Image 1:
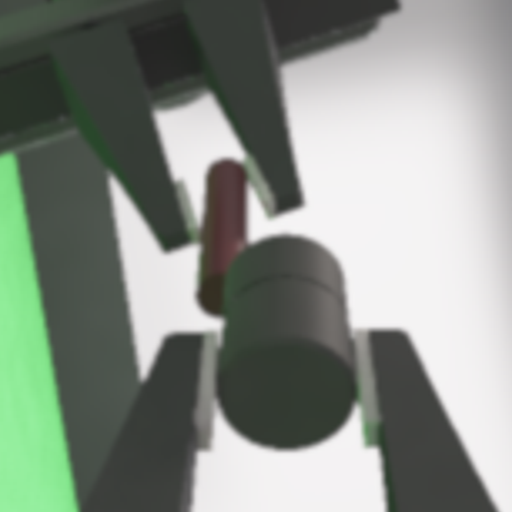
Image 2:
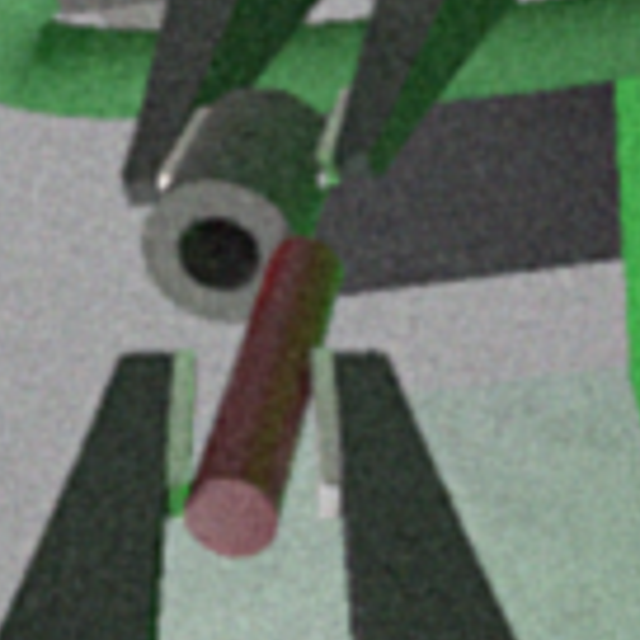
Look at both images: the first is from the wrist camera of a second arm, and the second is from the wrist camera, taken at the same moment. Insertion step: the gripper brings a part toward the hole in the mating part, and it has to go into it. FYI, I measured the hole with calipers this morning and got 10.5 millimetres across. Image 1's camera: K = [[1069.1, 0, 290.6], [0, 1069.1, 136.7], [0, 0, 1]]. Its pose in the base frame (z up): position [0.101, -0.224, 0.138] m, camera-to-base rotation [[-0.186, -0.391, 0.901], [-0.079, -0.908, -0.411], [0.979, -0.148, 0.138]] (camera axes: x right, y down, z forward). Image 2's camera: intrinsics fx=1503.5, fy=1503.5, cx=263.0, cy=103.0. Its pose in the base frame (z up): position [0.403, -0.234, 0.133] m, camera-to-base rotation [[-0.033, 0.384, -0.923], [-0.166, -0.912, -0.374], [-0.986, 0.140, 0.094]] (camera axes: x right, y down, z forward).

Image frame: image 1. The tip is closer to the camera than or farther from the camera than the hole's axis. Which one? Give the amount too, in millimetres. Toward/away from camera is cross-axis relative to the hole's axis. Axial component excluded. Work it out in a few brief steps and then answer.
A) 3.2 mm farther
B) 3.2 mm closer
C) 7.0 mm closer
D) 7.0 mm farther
Image 1: tip at (222, 296), hole at (285, 286)
Image 2: tip at (305, 269), hole at (219, 254)
Let g be the gap along the axis, d the offset away from image 1's camera, and s the offset to the right in image 1
s ≈ -10.1 mm
In image 1 it looks -1.5 mm out along the axis: 0.53 g - 0.85 d - 0.05 s = -1.5
In image 2 it looks -2.6 mm out along the axis: 0.54 g + 0.65 d + 0.53 s = -2.6
Solving: g = 1.3 mm, d = 3.2 mm
Answer: A

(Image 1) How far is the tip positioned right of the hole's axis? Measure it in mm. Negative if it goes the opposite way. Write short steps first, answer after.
Tip at (222, 296), hole at (285, 286)
Gap along the axis ≈ 1.2 mm
Pushed straight in, it lands at (221, 300)
Its miss has a component of 63.3 px left
Scale that way ≈ 6.25 px/mm
Offset = 63.3 / 6.25 = 10.1 mm
Answer: -10.1

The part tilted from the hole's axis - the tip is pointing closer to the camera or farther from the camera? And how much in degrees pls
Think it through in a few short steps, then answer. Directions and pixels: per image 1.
Tip at (222, 296)
30 mm back along its center line: (225, 210)
If it were straight, that would be at (229, 209)
The difference has a component of 0.8 px farther from the camera
At about 4.73 px/mm, that's 0.8 / 4.73 = 0.2 mm
Its tail end leans asin(0.2 / 30) = 0° that way
Answer: 0°
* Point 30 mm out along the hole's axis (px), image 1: (284, 199)
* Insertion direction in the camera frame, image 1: [0.01, 0.41, -0.91]
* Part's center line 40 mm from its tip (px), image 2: (239, 488)
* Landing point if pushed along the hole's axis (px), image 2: (307, 264)

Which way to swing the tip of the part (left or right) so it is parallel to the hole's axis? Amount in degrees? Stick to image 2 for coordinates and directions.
Right, 1°
